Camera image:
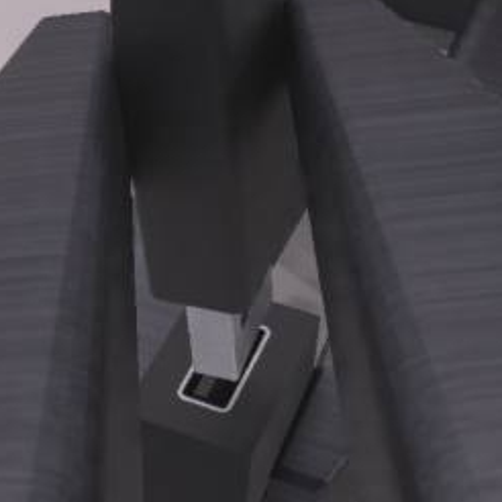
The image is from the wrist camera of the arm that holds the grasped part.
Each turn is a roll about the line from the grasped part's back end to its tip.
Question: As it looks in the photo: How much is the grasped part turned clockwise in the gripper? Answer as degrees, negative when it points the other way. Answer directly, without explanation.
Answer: 23

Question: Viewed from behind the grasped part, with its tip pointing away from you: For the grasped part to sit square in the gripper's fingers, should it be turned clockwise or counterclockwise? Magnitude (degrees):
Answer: Counterclockwise, 23 degrees

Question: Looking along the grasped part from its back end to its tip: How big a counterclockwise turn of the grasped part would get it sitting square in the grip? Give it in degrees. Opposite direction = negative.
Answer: 23

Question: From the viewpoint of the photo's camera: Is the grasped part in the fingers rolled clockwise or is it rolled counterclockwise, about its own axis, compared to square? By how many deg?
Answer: Clockwise, 23 degrees
